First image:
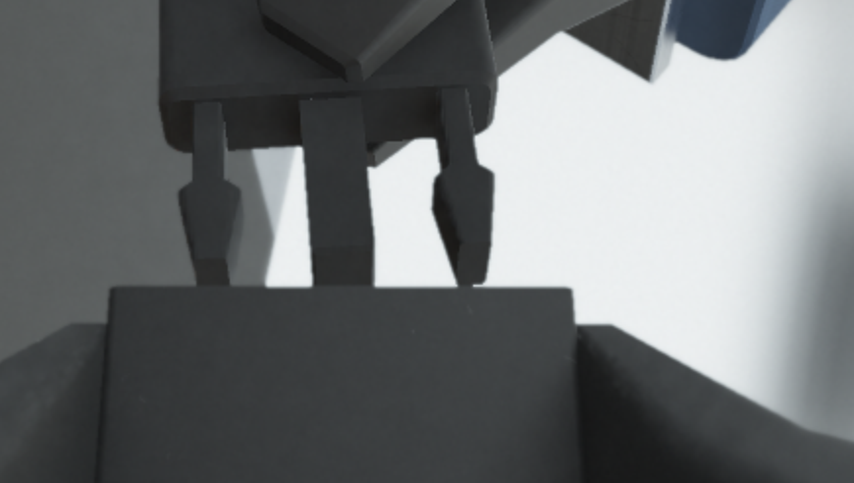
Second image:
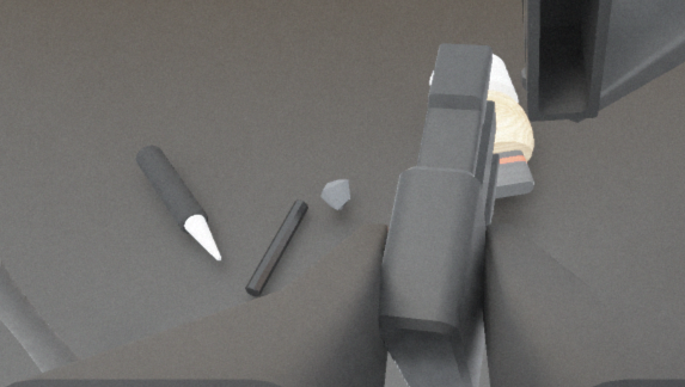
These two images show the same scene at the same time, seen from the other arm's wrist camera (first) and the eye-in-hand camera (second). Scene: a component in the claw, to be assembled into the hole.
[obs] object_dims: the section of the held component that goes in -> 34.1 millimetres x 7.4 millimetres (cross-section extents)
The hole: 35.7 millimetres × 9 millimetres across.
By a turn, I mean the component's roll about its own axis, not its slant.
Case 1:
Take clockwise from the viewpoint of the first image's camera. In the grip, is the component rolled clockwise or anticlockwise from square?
clockwise
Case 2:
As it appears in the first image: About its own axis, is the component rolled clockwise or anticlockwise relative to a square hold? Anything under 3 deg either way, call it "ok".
clockwise
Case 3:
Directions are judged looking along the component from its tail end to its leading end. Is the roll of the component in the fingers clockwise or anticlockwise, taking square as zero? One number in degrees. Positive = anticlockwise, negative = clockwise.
6
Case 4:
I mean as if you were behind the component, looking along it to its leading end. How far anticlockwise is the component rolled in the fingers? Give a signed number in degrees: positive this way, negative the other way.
6
